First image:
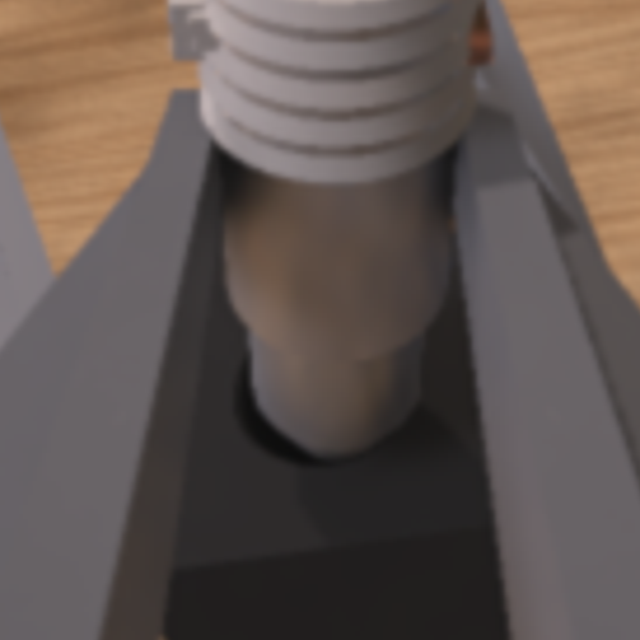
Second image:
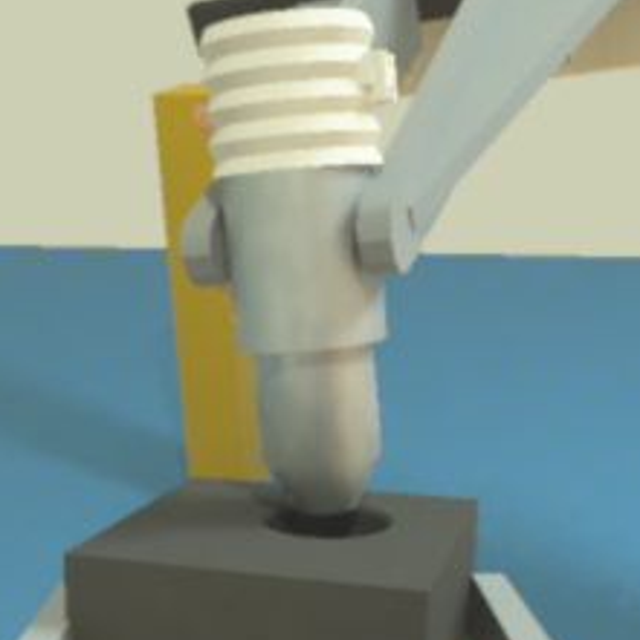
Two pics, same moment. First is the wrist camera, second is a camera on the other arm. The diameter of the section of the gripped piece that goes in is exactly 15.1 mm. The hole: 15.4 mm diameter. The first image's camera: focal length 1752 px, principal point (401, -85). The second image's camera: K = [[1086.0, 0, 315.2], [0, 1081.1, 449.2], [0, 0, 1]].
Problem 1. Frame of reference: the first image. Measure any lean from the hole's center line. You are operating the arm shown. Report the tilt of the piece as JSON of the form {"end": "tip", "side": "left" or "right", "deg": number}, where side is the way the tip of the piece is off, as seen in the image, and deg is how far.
{"end": "tip", "side": "left", "deg": 6}

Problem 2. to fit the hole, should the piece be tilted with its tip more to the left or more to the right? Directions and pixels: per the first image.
right

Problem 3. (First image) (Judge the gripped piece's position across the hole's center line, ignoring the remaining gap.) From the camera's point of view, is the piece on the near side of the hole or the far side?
The near side.

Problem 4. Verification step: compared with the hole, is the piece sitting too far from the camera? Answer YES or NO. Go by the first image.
NO

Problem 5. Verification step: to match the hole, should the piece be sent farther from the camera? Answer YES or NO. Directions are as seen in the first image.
YES

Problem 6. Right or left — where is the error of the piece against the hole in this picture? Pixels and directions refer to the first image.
Right
